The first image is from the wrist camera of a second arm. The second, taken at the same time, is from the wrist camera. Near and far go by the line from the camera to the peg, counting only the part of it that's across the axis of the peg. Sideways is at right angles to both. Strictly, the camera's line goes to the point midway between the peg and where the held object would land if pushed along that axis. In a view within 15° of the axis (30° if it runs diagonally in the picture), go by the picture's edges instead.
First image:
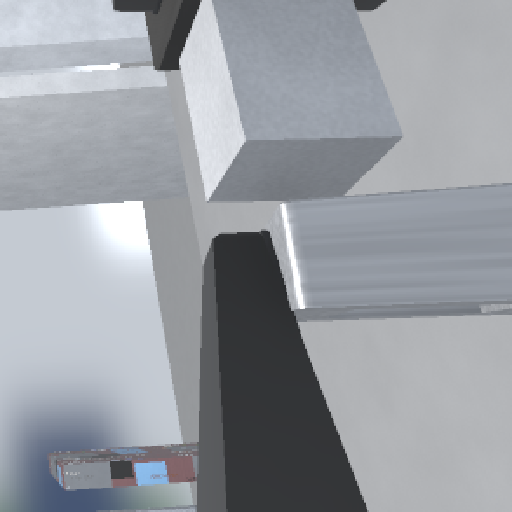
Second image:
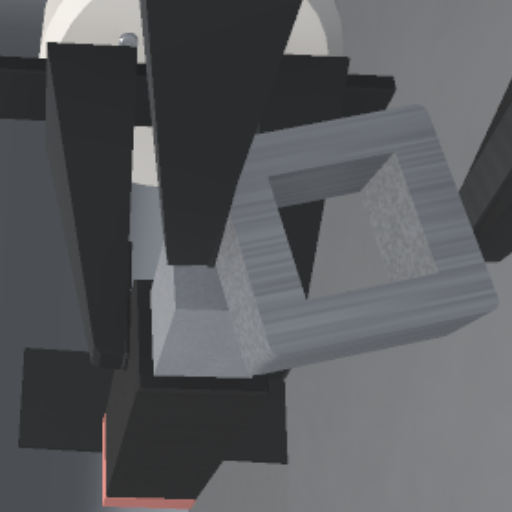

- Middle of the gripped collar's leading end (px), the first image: (399, 215)
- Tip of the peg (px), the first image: (296, 172)
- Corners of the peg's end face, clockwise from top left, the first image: (245, 140), (403, 136), (339, 199), (207, 202)
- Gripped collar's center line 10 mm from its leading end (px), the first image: (417, 290)
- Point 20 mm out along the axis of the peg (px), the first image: (335, 316)
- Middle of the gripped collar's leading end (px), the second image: (319, 257)
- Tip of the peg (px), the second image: (229, 262)
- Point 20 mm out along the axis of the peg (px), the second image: (260, 186)
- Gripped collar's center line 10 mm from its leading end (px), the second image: (344, 231)
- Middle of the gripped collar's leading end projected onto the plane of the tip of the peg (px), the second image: (308, 276)
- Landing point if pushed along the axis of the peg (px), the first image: (386, 178)
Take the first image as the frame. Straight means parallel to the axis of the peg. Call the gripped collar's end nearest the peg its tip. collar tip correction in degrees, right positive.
-4.7
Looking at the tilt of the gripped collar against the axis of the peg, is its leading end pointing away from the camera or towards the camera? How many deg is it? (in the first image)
Towards, 10.2°
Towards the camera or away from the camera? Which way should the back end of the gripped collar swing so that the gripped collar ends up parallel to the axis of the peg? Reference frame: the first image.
Towards
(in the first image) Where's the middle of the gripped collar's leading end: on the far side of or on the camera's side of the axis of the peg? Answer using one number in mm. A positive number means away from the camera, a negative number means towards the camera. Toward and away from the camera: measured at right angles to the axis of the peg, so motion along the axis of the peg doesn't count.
8.7
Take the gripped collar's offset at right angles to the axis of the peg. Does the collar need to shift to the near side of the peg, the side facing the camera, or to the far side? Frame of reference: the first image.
near
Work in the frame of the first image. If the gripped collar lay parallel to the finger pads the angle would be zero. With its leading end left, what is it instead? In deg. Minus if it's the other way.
0.5
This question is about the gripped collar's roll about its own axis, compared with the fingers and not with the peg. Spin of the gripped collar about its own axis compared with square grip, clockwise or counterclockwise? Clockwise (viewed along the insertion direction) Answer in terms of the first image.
Counterclockwise
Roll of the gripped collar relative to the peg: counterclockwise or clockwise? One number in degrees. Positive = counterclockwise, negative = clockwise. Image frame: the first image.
13.8
